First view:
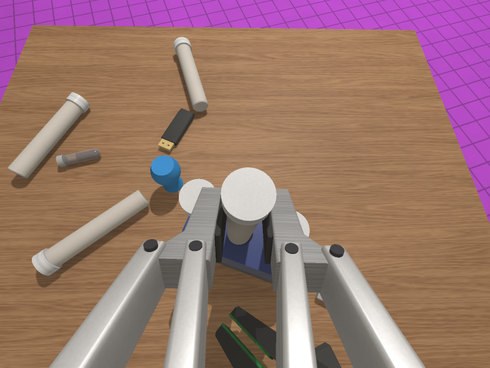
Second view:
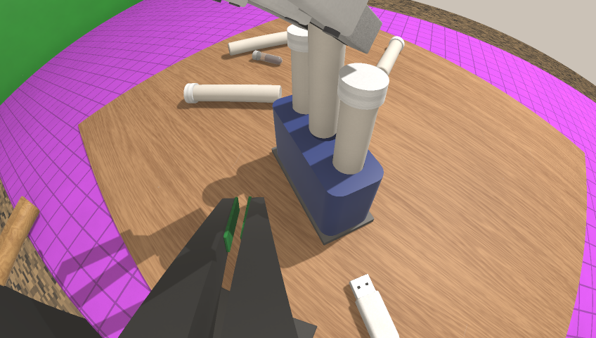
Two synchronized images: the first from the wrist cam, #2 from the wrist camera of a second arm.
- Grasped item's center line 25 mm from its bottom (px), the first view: (240,226)

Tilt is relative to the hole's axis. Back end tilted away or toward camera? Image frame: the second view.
toward

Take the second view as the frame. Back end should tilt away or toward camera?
away
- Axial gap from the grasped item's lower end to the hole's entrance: 0.6 mm
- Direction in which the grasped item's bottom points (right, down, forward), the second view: [0.04, 0.57, 0.82]
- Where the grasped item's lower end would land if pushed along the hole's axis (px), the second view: (323,129)
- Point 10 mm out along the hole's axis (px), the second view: (326,117)
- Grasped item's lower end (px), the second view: (323,128)
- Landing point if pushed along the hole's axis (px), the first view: (238,233)
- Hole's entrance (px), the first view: (241,233)

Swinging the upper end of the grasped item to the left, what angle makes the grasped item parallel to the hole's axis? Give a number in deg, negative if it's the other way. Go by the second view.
-1
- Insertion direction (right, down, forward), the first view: [-0.03, 0.38, 0.93]
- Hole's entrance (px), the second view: (325,130)
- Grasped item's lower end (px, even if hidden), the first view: (238,232)

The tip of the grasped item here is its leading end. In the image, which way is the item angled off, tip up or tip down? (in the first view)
Tip up

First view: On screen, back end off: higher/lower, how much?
Lower, 3°
